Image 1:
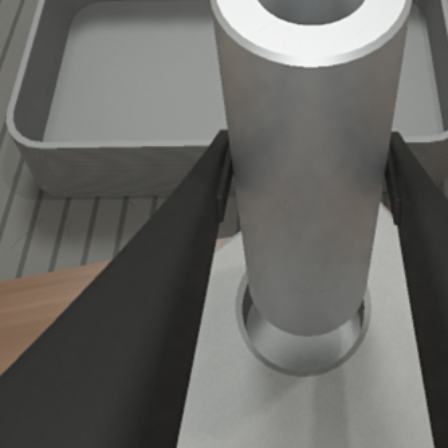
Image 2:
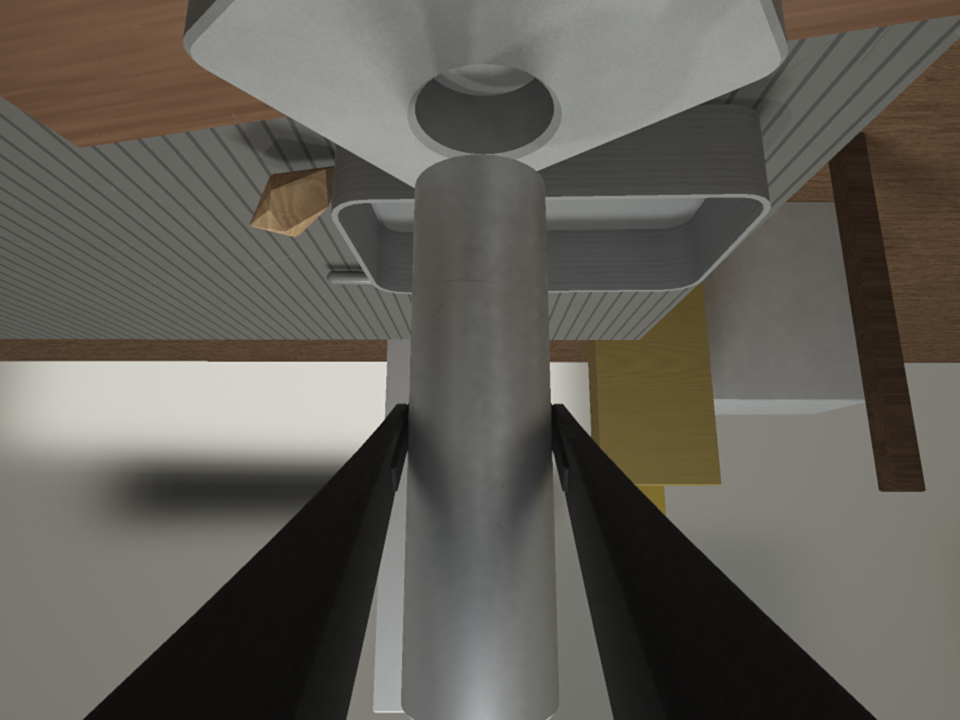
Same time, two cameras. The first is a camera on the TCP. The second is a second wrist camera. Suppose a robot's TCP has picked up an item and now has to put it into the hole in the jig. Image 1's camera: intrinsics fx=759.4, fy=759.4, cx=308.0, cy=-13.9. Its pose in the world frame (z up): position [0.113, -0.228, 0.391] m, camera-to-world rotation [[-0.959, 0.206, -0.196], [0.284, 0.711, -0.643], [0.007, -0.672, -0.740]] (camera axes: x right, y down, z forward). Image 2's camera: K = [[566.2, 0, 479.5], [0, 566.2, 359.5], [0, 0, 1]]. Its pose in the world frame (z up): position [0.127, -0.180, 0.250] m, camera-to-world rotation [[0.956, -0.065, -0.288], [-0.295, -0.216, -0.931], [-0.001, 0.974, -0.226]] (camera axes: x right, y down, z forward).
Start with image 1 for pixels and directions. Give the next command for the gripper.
It's lined up and straight, so slide it straight in.
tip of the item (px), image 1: [307, 274]
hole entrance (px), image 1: [303, 303]
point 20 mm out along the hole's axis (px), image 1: [303, 278]
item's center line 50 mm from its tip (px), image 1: [308, 190]
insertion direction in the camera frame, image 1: [-0.01, 0.67, 0.74]
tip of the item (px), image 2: [480, 191]
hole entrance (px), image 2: [484, 120]
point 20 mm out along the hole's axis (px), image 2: [484, 186]
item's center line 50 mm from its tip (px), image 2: [480, 375]
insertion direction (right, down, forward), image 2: [0.00, -0.97, 0.23]
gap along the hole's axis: 21 mm
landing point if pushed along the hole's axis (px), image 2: [480, 122]
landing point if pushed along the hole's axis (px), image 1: [307, 300]
